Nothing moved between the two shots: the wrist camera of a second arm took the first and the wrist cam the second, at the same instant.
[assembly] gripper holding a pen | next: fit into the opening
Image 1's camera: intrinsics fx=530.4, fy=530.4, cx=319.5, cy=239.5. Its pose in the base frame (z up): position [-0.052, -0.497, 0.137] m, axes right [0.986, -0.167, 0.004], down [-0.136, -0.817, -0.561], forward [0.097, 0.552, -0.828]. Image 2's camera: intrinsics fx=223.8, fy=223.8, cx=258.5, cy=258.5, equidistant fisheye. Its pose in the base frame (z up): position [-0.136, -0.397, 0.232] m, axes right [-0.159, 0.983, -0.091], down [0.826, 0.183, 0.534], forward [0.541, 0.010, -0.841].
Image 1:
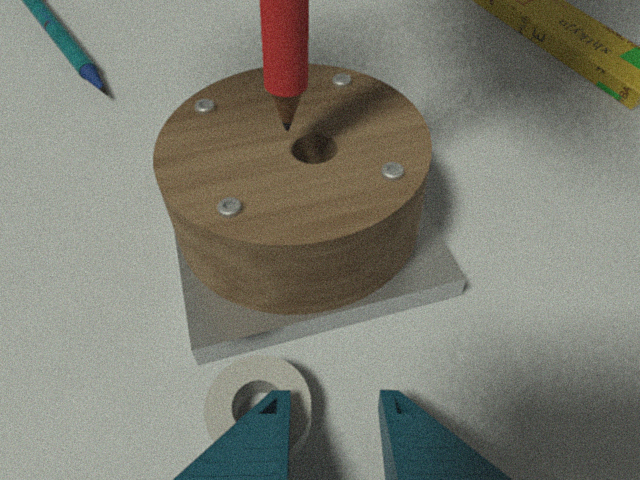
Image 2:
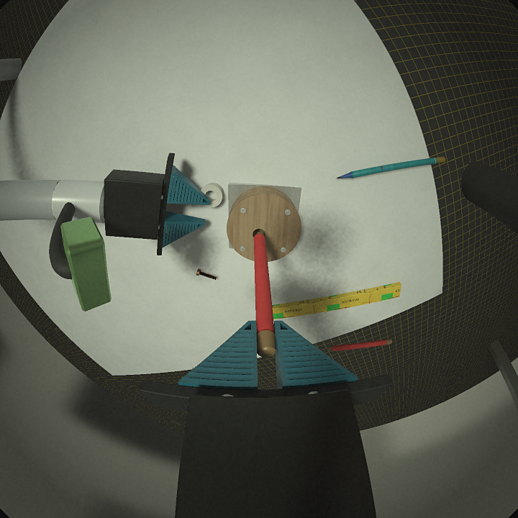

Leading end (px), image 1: (287, 130)
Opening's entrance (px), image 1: (314, 146)
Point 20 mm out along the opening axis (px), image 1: (311, 81)
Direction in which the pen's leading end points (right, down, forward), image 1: [-0.03, 0.67, 0.74]
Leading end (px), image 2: (259, 231)
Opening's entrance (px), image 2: (259, 234)
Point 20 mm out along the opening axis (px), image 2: (259, 244)
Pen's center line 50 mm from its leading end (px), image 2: (261, 263)
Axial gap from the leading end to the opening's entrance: 7.7 mm
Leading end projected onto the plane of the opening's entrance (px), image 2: (258, 228)
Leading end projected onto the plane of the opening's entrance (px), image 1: (289, 153)
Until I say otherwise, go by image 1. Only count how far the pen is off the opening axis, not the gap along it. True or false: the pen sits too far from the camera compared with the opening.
False
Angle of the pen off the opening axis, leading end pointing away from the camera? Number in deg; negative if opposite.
-2
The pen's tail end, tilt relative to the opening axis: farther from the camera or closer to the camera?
Farther
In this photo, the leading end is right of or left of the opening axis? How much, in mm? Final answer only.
Left, 6.7 mm
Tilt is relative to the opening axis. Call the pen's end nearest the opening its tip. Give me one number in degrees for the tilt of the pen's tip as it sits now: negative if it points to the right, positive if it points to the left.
+3°
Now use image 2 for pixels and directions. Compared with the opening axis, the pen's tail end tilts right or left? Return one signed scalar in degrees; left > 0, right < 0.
-1
